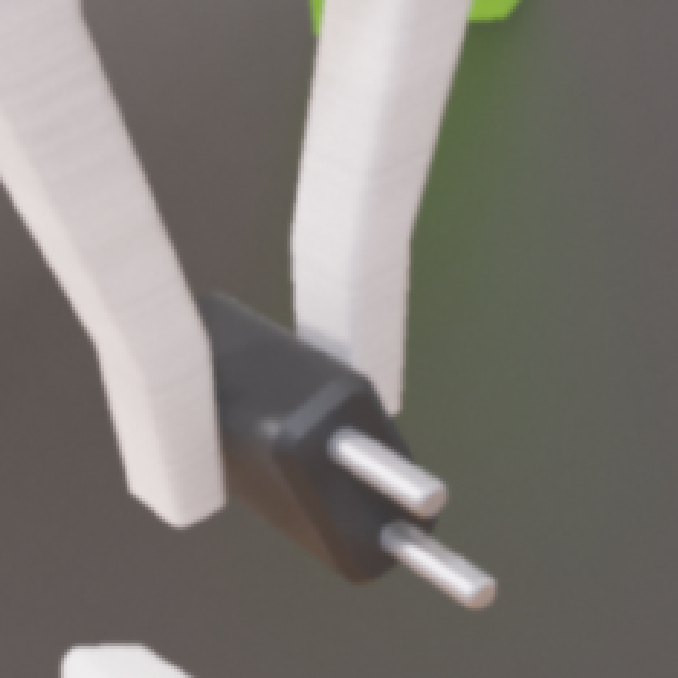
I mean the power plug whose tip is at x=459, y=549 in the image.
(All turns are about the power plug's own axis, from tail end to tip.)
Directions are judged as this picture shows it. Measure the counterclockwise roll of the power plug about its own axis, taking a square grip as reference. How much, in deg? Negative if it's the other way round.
18
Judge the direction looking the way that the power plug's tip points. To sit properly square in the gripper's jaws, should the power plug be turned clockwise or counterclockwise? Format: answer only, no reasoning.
counterclockwise
